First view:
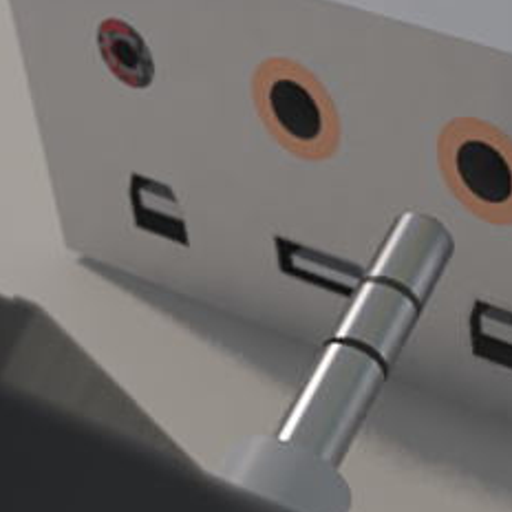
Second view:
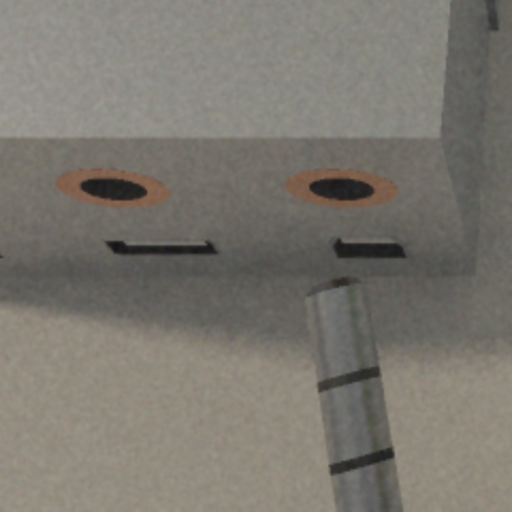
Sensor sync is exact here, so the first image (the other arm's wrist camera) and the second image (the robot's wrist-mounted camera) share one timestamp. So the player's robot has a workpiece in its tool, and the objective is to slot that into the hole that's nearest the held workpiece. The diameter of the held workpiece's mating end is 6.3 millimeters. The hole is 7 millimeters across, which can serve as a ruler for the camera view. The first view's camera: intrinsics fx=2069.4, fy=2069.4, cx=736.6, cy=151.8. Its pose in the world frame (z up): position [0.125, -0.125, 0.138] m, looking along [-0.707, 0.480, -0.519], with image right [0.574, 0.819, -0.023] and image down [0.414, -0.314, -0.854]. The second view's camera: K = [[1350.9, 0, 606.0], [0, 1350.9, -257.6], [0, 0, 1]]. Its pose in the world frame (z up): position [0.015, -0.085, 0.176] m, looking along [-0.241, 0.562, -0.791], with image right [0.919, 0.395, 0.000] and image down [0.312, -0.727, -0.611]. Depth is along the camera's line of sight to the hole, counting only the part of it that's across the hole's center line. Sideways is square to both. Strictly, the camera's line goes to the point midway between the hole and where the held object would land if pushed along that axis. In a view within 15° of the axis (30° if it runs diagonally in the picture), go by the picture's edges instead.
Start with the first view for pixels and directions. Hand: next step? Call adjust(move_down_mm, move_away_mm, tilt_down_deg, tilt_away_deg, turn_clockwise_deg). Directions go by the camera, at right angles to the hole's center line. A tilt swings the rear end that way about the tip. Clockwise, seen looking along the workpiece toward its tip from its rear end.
adjust(-1.2, -1.1, -19, 2, 0)
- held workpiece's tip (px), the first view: (426, 230)
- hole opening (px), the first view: (484, 171)
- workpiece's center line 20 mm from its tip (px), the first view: (339, 390)
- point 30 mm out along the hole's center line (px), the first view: (272, 330)
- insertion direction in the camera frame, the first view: [0.53, -0.45, 0.72]
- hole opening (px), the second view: (341, 188)
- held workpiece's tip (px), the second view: (333, 281)
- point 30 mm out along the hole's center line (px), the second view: (303, 507)
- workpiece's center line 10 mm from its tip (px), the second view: (350, 385)
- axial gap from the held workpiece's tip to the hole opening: 9.1 mm
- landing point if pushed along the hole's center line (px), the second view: (344, 194)
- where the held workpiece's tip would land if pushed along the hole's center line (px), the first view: (486, 185)
